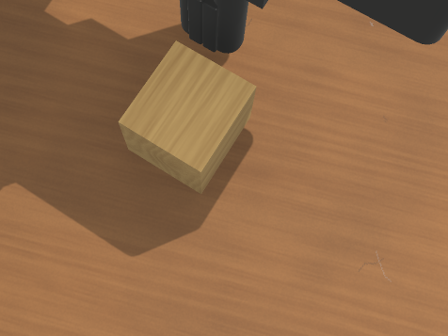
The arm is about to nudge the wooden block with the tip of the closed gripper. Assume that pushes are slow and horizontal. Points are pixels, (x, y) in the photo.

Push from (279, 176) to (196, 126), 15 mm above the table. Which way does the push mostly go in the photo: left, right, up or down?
left

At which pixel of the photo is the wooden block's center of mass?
(188, 119)

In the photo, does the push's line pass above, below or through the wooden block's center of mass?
Through it

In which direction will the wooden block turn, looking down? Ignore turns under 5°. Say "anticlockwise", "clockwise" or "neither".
neither
